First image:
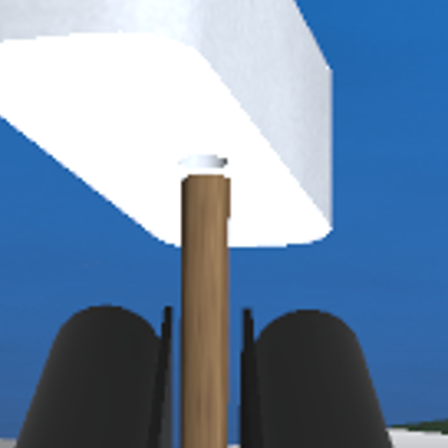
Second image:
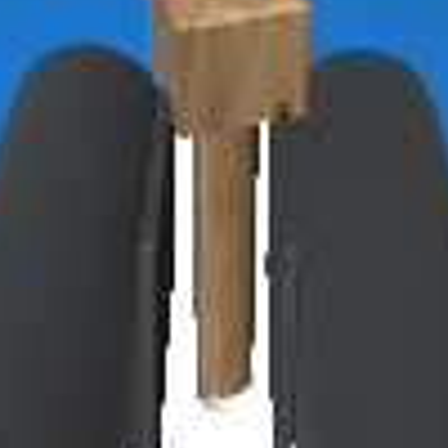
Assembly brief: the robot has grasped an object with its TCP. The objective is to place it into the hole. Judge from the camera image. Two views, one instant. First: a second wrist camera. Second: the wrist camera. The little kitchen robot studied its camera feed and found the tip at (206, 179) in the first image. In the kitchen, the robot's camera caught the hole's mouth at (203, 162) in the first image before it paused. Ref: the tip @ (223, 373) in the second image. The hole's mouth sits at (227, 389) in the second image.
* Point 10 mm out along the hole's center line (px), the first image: (201, 256)
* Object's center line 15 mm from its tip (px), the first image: (204, 322)
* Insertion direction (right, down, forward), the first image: [0.02, -0.99, 0.12]
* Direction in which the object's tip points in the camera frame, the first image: [0.01, -1.00, 0.08]
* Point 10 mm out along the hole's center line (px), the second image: (228, 319)
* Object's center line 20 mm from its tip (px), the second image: (225, 215)
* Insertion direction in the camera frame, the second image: [-0.01, 0.66, 0.75]
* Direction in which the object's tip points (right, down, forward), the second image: [0.00, 0.69, 0.72]
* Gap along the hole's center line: 1.7 mm
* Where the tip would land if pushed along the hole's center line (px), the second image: (223, 385)
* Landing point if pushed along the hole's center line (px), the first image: (206, 163)

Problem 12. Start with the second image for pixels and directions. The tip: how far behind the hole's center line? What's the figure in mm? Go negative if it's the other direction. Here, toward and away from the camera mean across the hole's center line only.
0.4

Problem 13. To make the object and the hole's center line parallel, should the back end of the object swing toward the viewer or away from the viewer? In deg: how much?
Toward, 3°

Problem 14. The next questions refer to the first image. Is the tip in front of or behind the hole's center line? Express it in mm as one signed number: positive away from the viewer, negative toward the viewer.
0.4
